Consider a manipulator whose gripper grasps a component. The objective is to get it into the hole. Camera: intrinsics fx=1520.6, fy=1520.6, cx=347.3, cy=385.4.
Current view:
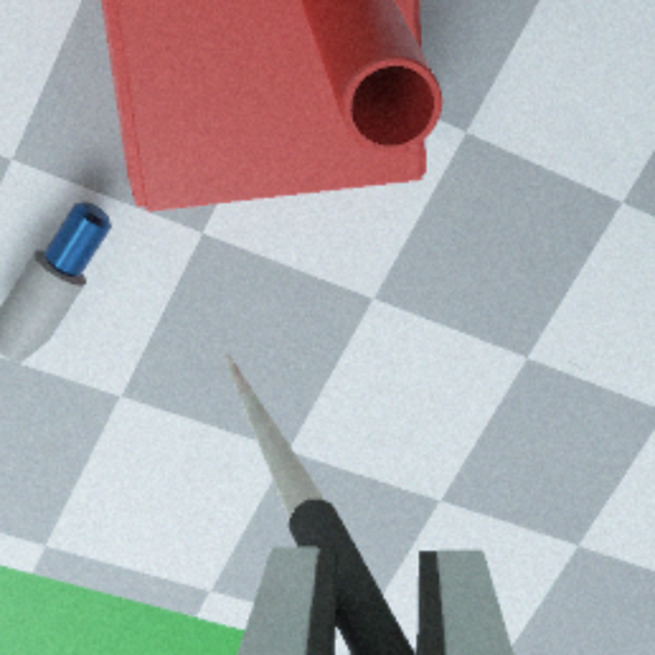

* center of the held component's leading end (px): [227, 357]
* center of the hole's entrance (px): [392, 106]
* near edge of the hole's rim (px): [384, 67]
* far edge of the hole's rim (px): [400, 144]
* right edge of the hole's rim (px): [433, 96]
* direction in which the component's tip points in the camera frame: [-0.31, -0.49, 0.82]
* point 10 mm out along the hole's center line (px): [403, 131]

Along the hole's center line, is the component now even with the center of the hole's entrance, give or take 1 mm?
yes
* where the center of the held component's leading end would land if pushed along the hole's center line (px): [227, 356]
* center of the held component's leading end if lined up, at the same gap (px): [392, 107]
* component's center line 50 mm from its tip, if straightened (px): [252, 548]

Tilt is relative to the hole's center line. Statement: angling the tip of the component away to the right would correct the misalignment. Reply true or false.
true

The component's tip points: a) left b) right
a

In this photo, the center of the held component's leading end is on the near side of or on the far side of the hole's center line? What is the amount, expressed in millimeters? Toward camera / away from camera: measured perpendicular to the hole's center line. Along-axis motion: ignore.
far side, 33.8 mm

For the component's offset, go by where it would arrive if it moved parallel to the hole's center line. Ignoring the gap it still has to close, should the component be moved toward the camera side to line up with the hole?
Yes
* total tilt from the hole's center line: 11°
